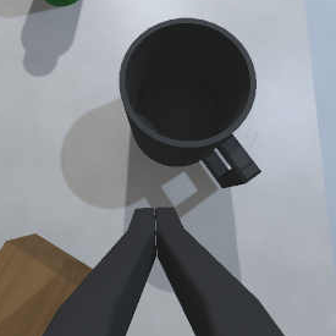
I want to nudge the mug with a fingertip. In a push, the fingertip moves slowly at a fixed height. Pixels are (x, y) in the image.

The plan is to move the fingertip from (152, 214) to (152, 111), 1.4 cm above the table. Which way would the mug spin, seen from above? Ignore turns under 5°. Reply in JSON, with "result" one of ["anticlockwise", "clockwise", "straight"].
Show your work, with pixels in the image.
In the image, it goes mostly up.
The center of mass is at (184, 113). Projected to the push's height, it's at (181, 123).
The push's line passes left of the center of mass.
Pushing up, left of the center of mass, turns it clockwise.
Answer: {"result": "clockwise"}
